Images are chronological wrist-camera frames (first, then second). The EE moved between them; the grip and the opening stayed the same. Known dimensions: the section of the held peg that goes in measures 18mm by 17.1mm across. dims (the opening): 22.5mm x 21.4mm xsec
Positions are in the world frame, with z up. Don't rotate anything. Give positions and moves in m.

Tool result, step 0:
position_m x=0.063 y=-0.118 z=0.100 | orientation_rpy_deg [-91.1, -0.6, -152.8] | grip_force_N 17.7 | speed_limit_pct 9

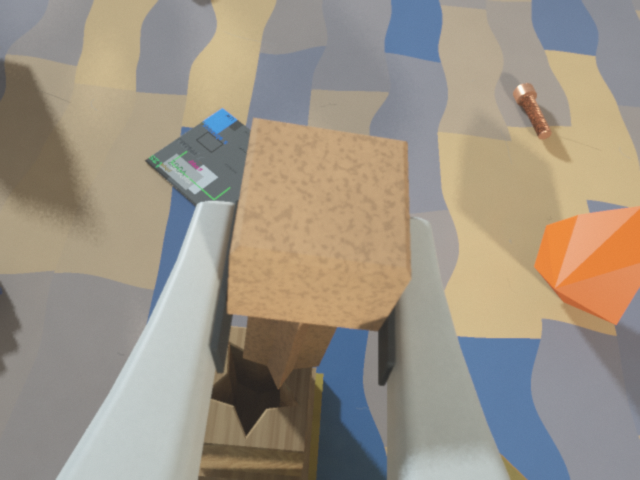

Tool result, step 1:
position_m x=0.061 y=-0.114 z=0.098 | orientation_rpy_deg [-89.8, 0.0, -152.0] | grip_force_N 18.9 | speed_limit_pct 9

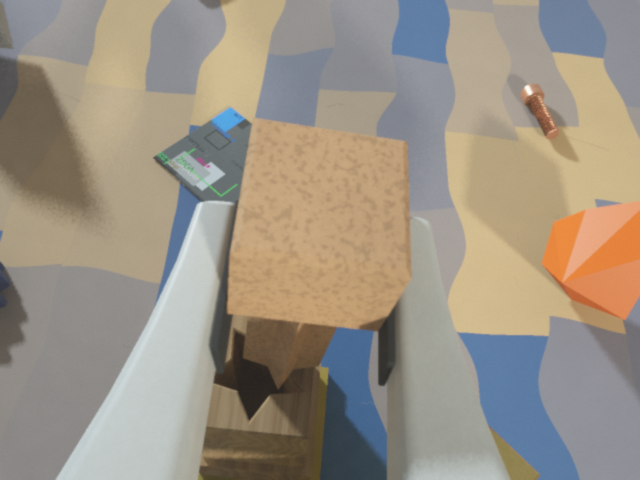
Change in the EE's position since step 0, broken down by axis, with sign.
x=-0.002 y=0.004 z=-0.002
